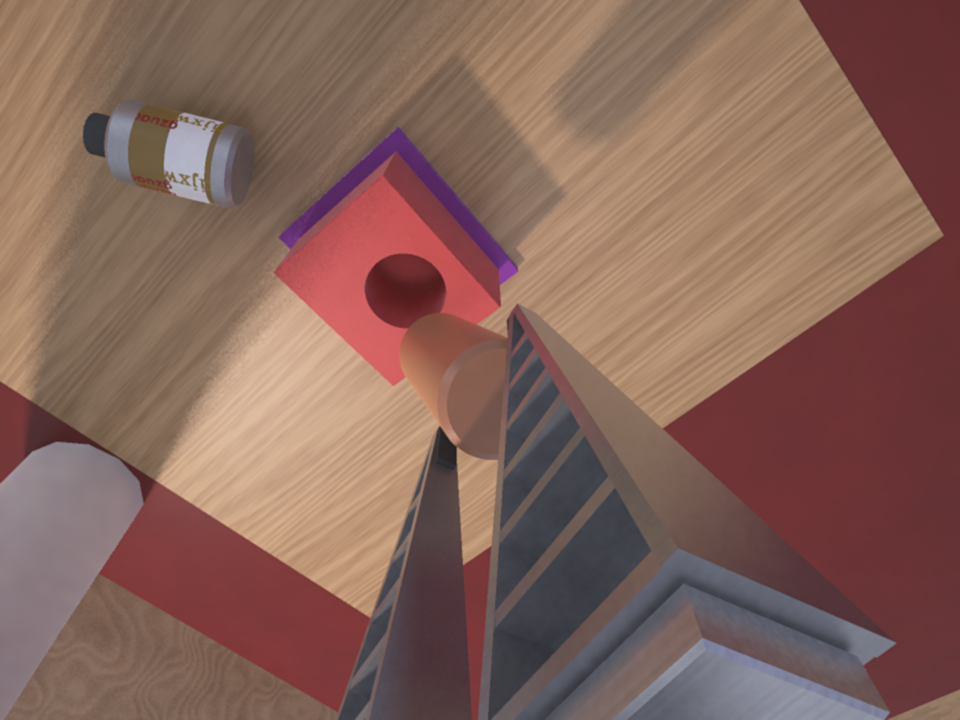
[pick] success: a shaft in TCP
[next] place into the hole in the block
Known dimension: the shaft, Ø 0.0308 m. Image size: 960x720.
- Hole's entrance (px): (405, 292)
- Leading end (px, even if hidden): (439, 353)
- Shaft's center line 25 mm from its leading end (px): (452, 363)
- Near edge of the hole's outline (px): (411, 254)
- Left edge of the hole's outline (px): (364, 284)
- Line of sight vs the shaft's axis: 13°
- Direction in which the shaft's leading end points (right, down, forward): [-0.24, -0.15, 0.96]
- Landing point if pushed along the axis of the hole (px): (444, 306)
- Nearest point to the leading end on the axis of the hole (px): (393, 337)

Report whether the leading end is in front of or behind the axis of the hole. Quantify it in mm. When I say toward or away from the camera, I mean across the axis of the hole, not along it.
3 mm behind

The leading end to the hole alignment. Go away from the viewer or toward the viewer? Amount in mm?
3 mm toward

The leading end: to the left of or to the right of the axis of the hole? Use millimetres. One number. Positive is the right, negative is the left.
18

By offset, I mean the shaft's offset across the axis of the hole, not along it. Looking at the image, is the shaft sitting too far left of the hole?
No

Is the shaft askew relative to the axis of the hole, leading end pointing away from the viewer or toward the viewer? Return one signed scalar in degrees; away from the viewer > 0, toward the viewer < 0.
23

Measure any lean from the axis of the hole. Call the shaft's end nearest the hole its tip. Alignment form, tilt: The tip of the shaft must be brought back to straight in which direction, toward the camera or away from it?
The tip must be brought back 23° toward the camera.

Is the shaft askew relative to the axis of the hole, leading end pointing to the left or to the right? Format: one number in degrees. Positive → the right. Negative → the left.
-9

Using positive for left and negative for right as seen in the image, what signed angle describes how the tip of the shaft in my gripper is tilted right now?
9°
